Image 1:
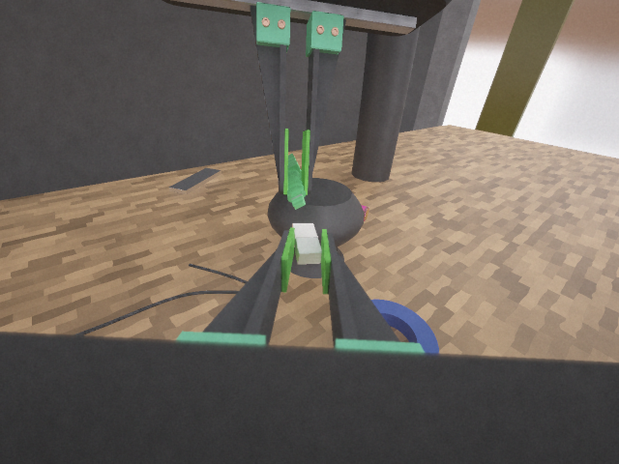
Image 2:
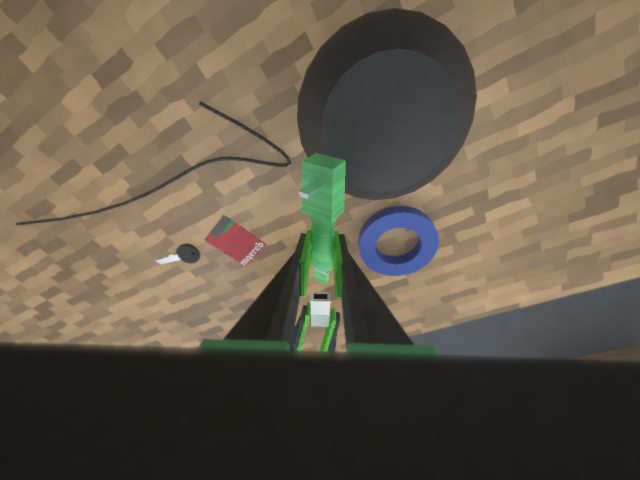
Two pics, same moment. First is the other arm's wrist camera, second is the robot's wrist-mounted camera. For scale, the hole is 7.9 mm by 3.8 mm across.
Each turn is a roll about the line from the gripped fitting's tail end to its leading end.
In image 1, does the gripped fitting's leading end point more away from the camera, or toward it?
Toward

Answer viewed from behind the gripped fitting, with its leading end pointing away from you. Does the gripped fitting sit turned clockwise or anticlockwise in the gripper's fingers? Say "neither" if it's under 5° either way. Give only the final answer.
Clockwise

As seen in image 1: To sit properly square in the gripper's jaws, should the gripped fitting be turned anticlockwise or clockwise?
Clockwise

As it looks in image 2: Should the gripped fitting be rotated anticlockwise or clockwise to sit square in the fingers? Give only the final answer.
Anticlockwise
